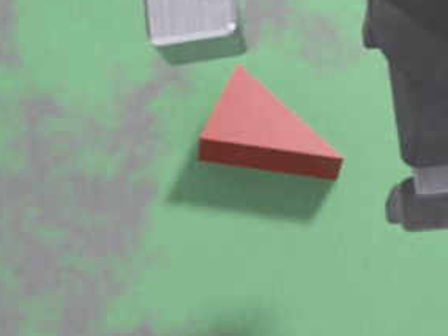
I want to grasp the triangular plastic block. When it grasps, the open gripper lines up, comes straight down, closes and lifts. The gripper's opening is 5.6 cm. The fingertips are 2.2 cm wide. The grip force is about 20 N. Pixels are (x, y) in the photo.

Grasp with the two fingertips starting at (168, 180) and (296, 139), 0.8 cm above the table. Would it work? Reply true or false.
false
